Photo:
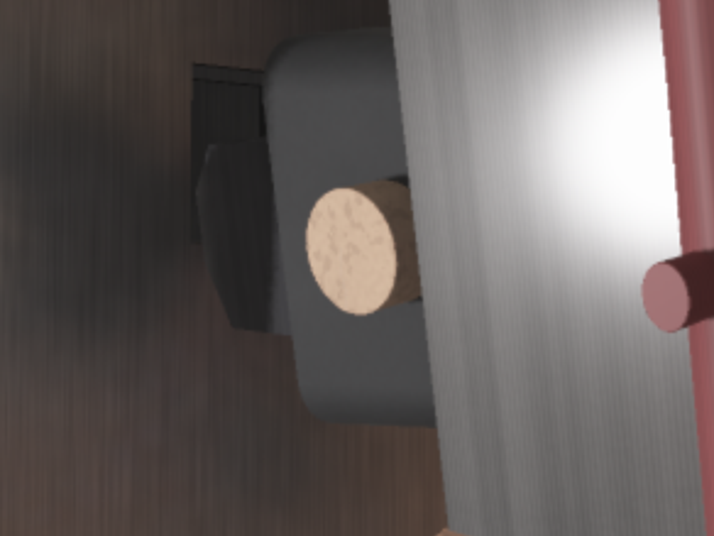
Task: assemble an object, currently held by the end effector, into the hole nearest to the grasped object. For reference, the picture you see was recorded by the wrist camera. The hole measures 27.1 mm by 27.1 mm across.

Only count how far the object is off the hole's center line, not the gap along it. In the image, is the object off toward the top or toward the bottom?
Bottom
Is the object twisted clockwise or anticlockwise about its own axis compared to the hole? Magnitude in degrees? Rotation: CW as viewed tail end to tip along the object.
Anticlockwise, 10 degrees
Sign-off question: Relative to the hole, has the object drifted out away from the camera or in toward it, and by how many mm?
In toward the camera, 12.3 mm
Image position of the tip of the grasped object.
[228, 221]
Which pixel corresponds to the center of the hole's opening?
[261, 156]
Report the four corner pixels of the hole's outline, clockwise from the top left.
[191, 62], [325, 77], [324, 242], [190, 243]
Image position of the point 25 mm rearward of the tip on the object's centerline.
[346, 222]
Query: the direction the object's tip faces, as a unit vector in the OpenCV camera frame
[-0.60, 0.00, 0.80]
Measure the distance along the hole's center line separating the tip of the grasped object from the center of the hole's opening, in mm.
7.1 mm
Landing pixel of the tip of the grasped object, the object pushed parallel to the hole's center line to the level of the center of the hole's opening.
[199, 221]
